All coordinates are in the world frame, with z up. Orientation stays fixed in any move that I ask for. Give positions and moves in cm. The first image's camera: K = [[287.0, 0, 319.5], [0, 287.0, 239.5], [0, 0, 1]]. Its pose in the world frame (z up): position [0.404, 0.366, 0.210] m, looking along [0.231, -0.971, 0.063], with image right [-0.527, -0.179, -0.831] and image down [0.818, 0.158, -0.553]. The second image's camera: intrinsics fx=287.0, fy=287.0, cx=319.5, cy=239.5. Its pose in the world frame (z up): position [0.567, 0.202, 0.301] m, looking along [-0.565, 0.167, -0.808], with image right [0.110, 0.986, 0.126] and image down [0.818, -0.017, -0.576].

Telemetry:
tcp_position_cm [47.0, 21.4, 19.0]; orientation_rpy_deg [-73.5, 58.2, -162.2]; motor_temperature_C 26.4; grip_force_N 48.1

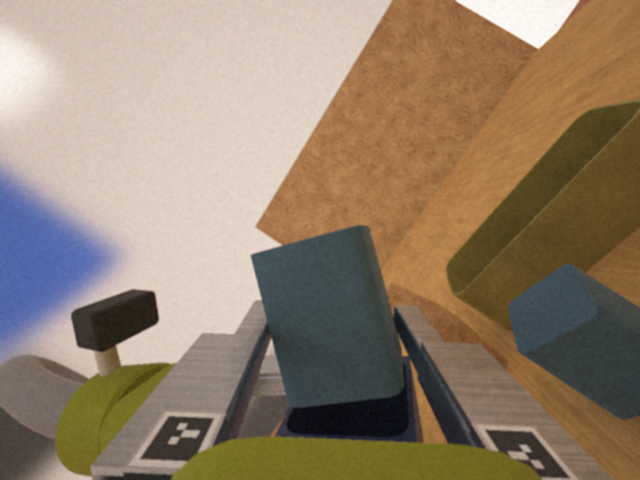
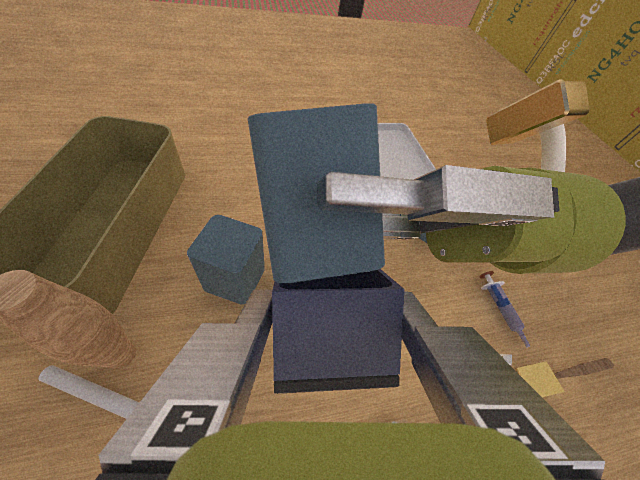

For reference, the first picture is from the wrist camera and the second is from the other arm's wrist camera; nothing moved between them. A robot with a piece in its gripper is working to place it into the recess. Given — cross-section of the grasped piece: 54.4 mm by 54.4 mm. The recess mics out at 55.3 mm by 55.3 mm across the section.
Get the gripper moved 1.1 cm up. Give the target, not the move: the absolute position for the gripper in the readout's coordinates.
[47.0, 21.4, 20.1]
